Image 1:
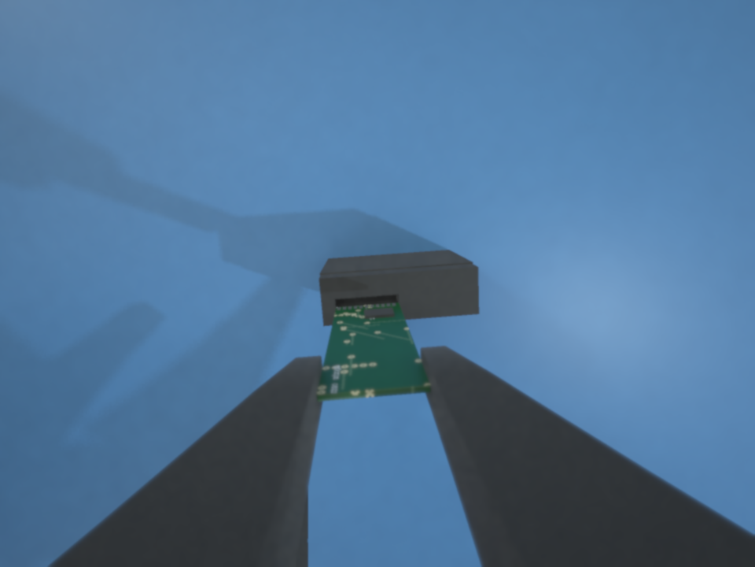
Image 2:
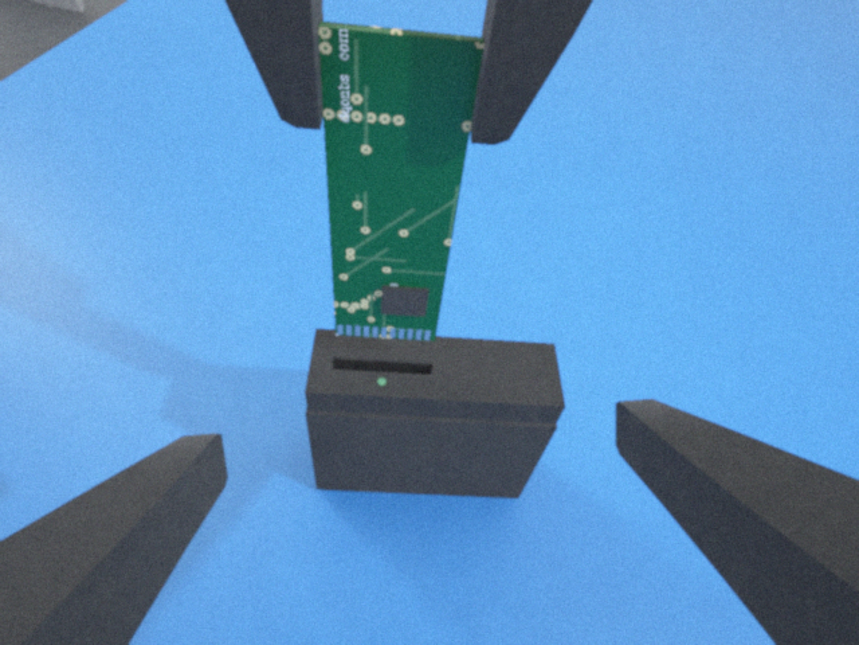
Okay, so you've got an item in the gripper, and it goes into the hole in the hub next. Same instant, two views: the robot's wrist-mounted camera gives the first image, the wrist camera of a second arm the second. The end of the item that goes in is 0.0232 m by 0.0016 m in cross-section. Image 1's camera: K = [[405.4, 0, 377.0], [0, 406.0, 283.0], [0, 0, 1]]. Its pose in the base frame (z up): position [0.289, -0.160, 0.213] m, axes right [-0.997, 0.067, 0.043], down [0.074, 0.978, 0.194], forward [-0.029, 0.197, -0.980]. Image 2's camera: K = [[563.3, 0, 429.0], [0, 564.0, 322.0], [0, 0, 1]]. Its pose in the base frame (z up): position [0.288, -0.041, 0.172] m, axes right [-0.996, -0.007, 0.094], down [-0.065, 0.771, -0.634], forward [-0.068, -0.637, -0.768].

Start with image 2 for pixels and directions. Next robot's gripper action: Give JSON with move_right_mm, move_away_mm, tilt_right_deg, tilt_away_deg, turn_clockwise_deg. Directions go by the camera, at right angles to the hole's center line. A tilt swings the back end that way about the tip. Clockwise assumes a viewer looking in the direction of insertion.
{"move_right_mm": -0.3, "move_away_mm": -0.6, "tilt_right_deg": 0, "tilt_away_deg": 0, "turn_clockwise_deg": 0}
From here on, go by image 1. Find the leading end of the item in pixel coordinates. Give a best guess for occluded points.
(367, 307)
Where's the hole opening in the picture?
(366, 301)
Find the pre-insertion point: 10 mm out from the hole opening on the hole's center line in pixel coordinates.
(367, 307)
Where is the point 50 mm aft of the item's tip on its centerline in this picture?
(371, 358)
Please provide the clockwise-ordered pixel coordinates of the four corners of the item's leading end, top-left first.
(336, 307), (398, 302), (399, 306), (336, 311)
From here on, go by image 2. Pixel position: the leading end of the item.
(385, 335)
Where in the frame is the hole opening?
(383, 365)
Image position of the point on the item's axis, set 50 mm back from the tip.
(395, 150)
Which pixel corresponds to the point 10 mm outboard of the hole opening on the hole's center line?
(384, 341)
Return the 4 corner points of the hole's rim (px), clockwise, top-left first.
(333, 357), (432, 363), (432, 374), (331, 368)
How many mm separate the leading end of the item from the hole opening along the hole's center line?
11.4 mm
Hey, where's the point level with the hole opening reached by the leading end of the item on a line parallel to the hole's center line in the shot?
(384, 364)
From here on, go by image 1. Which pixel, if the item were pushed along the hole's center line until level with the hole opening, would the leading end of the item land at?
(367, 299)
